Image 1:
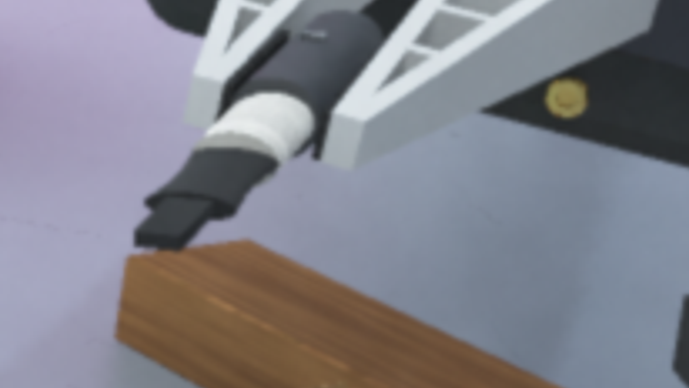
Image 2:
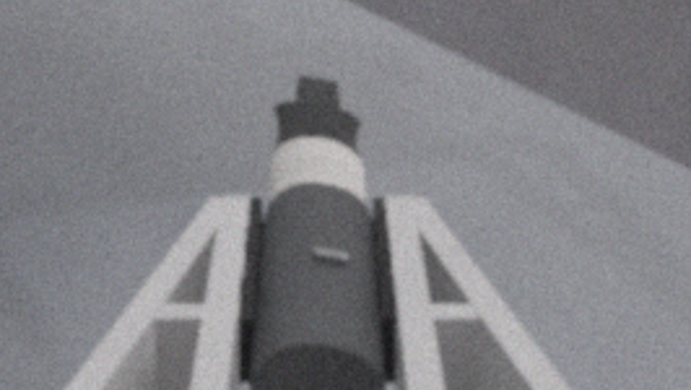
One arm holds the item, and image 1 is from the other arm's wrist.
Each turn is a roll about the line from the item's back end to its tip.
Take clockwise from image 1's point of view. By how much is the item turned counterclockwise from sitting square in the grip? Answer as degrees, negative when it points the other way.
11.4
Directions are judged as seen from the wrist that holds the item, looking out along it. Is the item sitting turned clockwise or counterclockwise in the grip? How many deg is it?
clockwise, 11.4 deg
